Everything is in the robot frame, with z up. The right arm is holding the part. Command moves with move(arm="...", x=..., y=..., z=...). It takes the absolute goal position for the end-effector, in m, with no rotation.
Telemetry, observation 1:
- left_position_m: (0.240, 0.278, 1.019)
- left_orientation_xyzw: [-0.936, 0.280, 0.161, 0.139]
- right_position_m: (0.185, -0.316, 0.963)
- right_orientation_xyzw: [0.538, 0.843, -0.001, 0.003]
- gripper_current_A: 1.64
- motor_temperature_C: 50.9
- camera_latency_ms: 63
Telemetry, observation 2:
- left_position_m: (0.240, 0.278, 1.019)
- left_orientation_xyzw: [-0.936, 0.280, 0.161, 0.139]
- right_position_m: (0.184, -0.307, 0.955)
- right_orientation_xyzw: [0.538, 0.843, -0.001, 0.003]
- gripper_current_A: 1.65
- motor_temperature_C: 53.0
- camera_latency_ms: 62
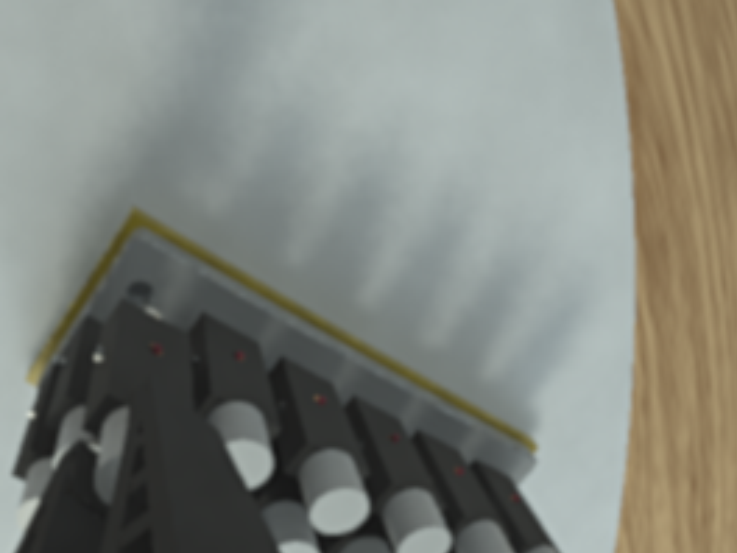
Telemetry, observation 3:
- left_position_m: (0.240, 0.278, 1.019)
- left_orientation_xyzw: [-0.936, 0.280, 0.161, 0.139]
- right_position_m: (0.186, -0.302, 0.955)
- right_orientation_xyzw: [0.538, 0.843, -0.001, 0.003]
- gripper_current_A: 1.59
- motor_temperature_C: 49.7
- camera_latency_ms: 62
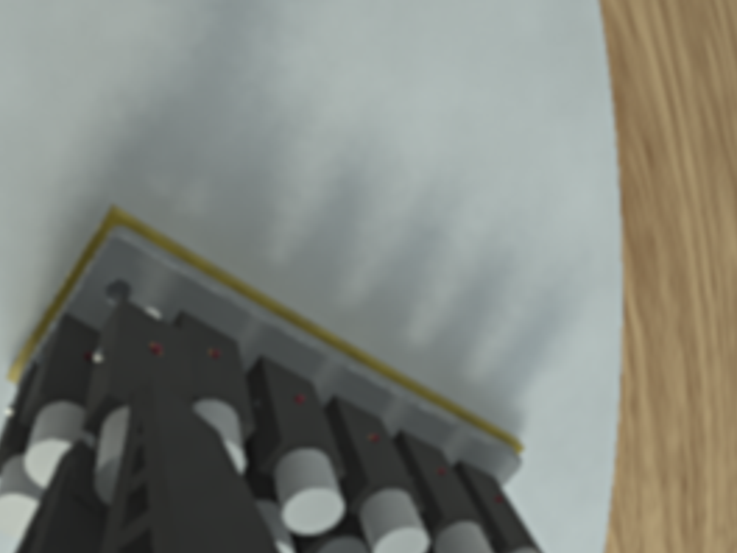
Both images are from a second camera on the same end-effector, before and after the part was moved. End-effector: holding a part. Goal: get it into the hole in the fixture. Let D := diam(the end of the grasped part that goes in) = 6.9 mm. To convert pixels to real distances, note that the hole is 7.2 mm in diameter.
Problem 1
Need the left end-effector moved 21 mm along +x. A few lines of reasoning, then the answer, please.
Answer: Now at (0.240, 0.278, 1.019)
Move by (0.021, 0.000, 0.000)
x: 0.240 + 0.021 = 0.261
y: 0.278 + 0.000 = 0.278
z: 1.019 + 0.000 = 1.019
Answer: move(arm="left", x=0.261, y=0.278, z=1.019)
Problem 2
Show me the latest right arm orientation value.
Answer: [0.538, 0.843, -0.001, 0.003]
